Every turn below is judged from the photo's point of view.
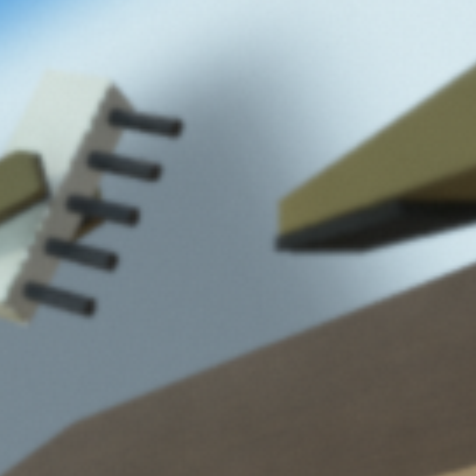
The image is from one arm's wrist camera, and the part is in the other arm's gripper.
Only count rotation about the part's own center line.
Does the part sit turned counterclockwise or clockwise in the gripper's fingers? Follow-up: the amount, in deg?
clockwise, 15.8°

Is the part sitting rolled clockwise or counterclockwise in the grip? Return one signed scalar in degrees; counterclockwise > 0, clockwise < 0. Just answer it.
-15.8
